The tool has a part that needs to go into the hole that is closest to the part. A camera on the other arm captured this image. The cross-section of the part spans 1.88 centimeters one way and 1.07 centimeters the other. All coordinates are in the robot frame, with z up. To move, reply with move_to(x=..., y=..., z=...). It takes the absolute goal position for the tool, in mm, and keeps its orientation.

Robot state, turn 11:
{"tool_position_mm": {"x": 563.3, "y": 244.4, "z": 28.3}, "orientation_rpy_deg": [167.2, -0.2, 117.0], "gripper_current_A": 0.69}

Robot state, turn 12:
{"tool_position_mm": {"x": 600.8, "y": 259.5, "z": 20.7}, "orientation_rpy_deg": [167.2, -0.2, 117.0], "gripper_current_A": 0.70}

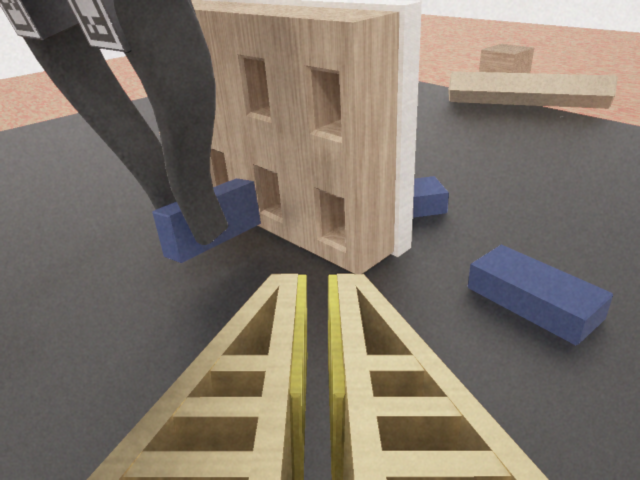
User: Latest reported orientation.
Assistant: [167.2, -0.2, 117.0]
